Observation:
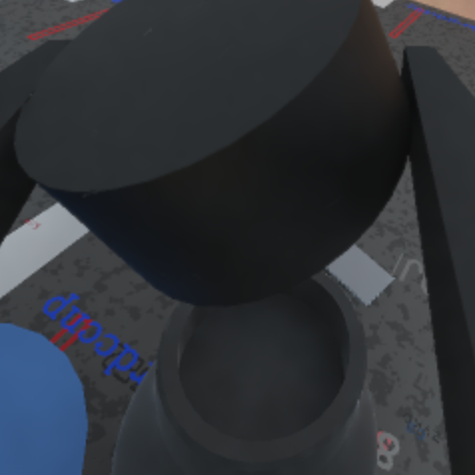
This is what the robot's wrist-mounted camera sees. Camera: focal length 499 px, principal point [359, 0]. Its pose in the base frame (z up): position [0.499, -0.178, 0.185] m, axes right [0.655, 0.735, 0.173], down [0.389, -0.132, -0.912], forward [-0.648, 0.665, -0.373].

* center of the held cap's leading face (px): [269, 147]
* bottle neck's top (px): [267, 340]
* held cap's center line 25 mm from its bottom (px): [198, 38]
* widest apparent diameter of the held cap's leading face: 321 px
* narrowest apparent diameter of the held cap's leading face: 213 px
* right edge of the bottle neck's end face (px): [363, 346]
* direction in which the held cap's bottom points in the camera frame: [0.31, 0.78, 0.54]
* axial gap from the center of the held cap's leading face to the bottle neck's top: 54 mm
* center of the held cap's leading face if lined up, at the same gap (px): [298, 139]
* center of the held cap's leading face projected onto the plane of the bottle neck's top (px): [242, 352]
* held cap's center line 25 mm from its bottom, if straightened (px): [286, 15]

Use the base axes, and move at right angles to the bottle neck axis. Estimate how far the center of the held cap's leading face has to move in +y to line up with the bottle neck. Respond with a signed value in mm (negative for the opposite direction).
6

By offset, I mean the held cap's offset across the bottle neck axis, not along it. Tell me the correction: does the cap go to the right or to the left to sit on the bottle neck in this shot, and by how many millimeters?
To the right, 5 millimeters

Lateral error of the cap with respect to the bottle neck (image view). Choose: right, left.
Left

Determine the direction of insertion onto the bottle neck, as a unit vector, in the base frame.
[0.00, 0.00, -1.00]

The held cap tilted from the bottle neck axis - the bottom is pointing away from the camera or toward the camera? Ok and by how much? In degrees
away, 12°

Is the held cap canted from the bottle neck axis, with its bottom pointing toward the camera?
no

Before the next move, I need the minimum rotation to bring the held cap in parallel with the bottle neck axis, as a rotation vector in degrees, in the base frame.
[-29, 9, 0]

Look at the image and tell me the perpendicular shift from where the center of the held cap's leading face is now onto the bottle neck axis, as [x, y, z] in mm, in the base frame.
[0.8, 5.6, 0.0]

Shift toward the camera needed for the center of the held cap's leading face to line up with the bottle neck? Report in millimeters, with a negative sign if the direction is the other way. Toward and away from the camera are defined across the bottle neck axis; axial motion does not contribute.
-3

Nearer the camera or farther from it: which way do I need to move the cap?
Farther from it.

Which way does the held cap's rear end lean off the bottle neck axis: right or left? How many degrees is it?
left, 28°
